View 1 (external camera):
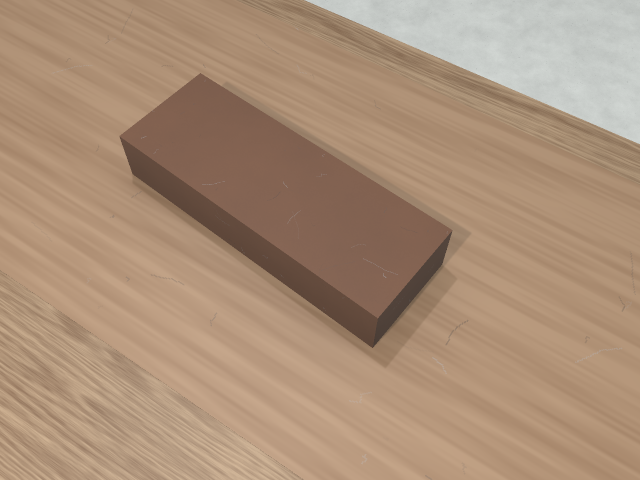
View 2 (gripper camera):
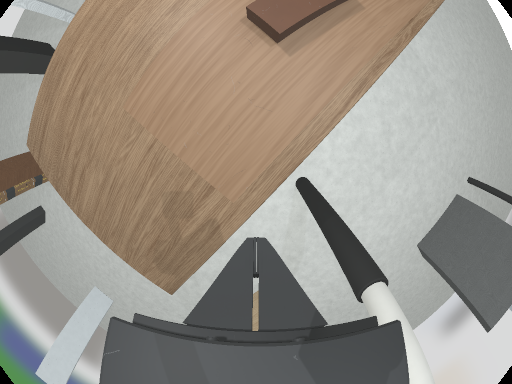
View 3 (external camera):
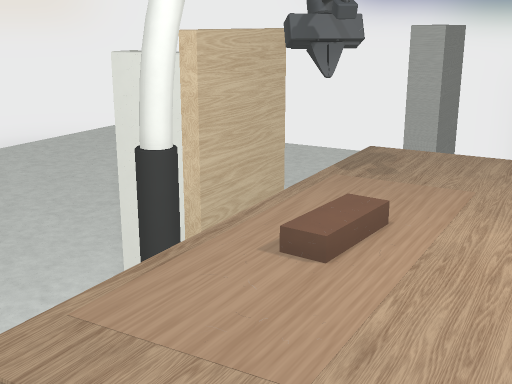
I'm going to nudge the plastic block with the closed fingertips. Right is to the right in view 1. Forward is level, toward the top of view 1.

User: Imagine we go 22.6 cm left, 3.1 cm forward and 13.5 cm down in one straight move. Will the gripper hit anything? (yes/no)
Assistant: no
